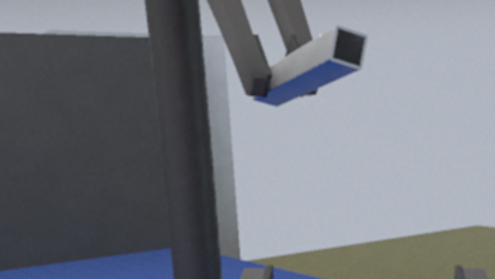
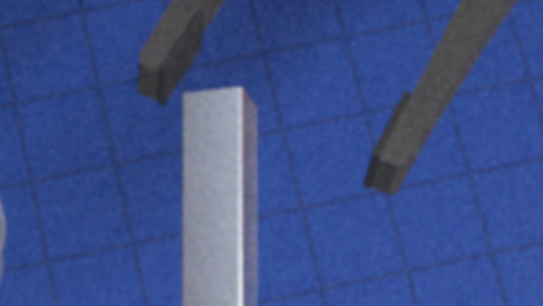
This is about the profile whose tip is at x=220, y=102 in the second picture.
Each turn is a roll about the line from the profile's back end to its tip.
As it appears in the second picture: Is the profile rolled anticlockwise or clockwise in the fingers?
anticlockwise
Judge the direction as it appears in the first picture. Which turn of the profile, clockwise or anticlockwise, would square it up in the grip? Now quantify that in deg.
16° anticlockwise
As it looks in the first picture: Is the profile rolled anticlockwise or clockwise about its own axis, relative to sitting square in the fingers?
clockwise
